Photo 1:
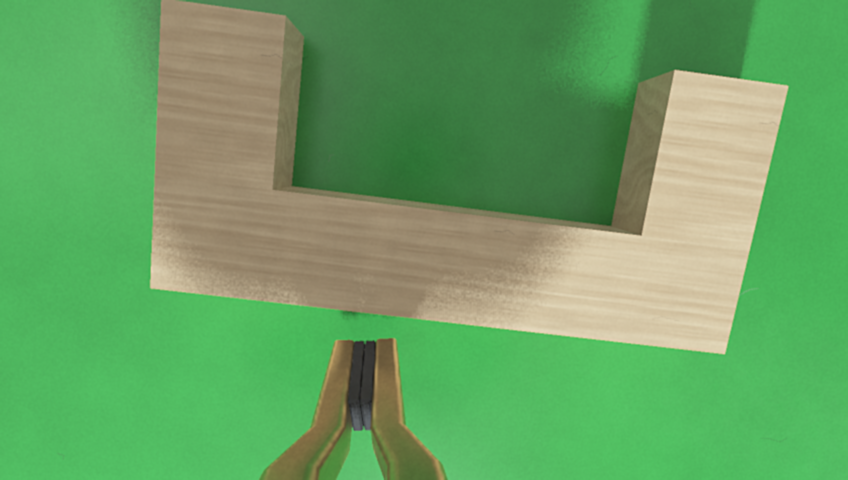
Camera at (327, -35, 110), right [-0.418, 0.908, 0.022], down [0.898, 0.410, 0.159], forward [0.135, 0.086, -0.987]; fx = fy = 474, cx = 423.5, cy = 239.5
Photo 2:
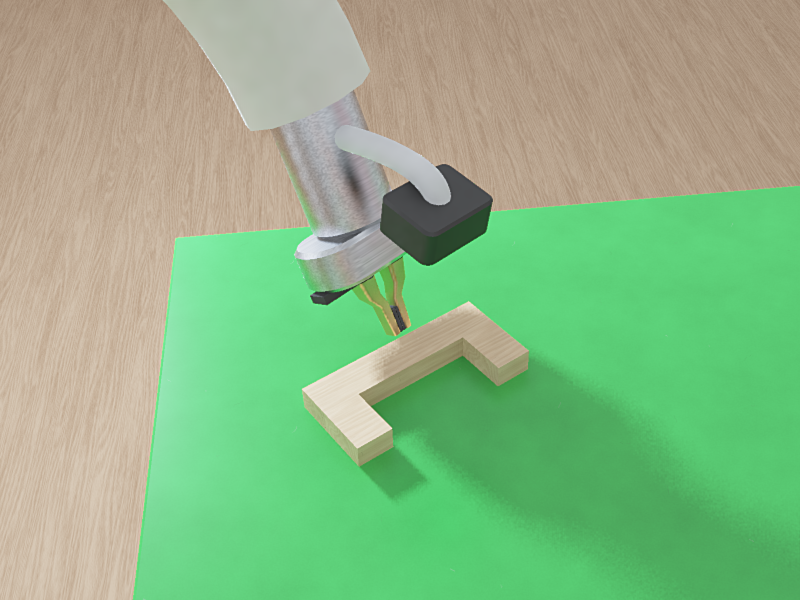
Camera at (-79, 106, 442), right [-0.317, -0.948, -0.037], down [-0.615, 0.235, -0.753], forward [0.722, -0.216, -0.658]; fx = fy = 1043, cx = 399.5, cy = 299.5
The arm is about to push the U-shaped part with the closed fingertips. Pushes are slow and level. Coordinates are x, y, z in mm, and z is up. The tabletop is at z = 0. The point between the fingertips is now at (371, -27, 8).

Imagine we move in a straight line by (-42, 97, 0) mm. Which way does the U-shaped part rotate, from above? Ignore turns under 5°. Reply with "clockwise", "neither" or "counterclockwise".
neither

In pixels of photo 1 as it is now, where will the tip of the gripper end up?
(823, 358)
